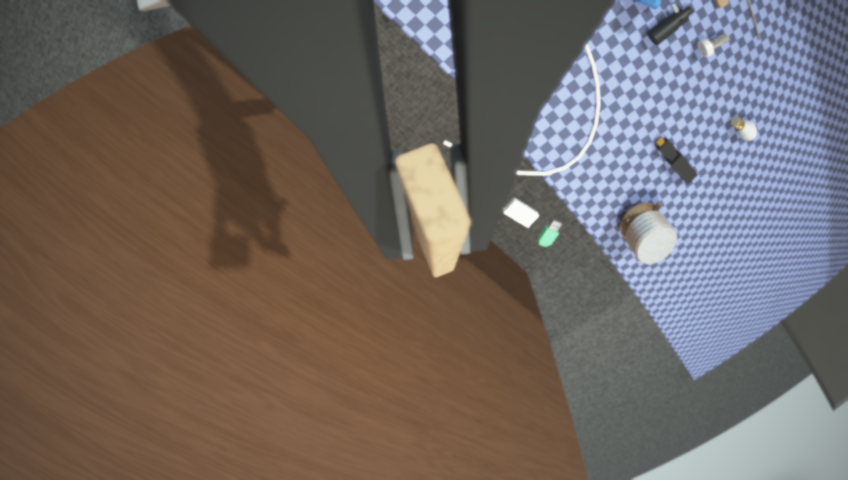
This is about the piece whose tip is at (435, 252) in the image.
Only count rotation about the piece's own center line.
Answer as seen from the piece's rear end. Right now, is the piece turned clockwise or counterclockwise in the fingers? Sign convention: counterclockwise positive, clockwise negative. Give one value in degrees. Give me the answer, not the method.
16.9

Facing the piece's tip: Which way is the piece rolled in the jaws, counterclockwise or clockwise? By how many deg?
16.9° clockwise

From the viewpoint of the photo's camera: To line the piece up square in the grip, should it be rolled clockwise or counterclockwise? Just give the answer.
clockwise

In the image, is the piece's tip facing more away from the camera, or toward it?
away

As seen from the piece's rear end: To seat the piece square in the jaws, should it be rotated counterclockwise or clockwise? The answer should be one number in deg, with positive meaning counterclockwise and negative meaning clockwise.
-16.9
